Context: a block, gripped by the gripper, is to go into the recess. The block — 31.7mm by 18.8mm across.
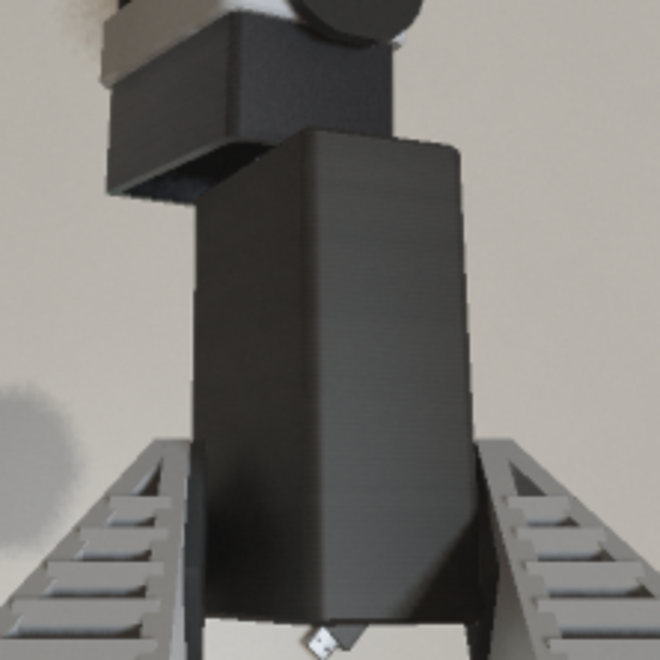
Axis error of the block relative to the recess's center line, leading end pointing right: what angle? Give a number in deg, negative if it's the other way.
-1

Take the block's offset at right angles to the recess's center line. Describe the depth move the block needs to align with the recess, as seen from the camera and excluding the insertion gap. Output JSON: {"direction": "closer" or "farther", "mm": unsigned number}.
{"direction": "farther", "mm": 15.8}

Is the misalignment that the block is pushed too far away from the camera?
No

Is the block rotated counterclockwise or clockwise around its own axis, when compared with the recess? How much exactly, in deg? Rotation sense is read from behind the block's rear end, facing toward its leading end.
6 degrees counterclockwise

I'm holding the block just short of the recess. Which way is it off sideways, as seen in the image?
Right.

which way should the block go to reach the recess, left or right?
left

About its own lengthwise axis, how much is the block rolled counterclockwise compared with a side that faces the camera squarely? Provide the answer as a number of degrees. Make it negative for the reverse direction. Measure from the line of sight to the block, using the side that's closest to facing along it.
-27

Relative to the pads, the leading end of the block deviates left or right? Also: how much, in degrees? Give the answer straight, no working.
0 degrees

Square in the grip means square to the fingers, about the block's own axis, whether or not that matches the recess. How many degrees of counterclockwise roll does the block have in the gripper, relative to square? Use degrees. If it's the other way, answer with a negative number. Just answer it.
-24

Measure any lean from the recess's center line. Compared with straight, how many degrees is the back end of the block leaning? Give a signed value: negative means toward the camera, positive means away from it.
-2°

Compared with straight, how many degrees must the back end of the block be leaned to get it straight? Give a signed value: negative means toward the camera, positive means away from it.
+2°

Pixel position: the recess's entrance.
(242, 179)

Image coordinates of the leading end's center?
(319, 172)

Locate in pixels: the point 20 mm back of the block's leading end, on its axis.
(322, 350)

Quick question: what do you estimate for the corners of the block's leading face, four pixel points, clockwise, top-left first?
(198, 195), (308, 125), (457, 145), (328, 210)

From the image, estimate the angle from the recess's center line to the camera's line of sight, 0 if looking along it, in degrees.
76

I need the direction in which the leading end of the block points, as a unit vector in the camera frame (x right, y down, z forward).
[0.00, -0.94, 0.33]

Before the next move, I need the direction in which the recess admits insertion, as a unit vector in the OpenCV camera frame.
[0.02, -0.95, 0.30]

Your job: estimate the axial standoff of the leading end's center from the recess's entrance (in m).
0.0028

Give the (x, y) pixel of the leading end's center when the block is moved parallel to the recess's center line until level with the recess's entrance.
(319, 148)

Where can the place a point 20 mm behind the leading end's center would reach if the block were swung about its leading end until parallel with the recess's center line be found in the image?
(318, 351)
